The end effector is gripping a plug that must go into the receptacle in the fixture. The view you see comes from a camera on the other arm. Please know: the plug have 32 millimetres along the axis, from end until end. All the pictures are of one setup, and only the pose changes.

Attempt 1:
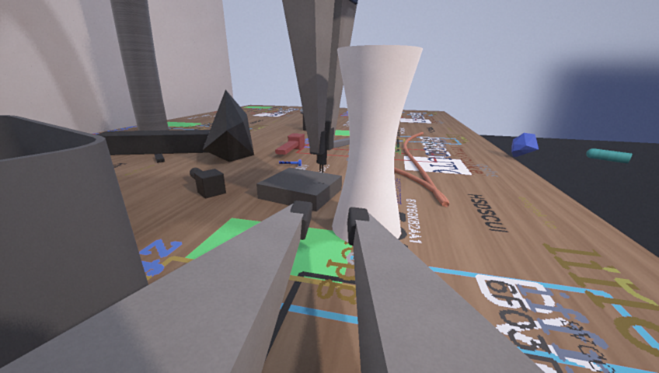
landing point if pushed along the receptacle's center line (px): (321, 183)
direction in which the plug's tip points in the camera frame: [-0.03, 0.94, 0.35]
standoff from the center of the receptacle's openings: 9.3 mm

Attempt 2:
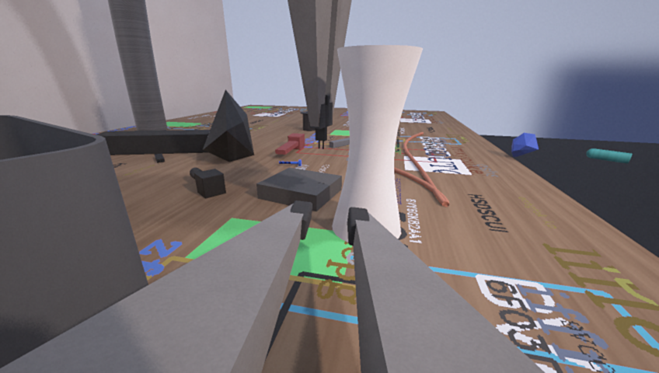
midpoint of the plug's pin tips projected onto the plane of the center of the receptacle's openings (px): (321, 182)
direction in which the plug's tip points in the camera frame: [-0.01, 0.92, 0.38]
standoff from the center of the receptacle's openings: 27.9 mm

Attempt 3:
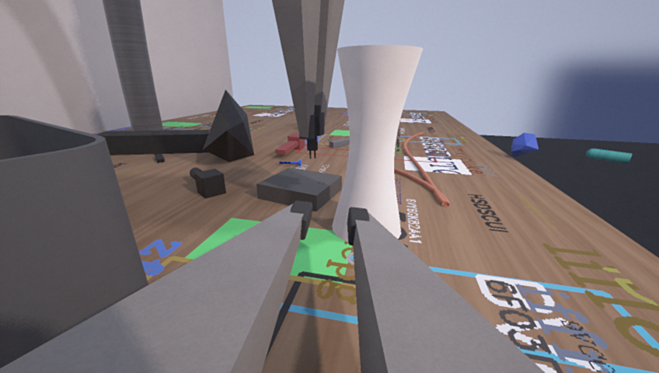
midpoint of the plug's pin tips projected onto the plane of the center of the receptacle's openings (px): (313, 184)
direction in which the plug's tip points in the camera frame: [0.02, 0.94, 0.34]
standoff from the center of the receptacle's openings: 20.9 mm

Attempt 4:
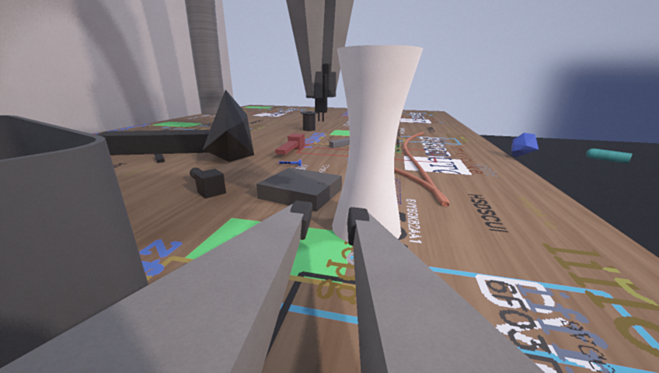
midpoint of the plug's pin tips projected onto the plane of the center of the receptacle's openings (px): (320, 183)
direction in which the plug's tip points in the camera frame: [-0.01, 0.92, 0.38]
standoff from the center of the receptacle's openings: 48.3 mm
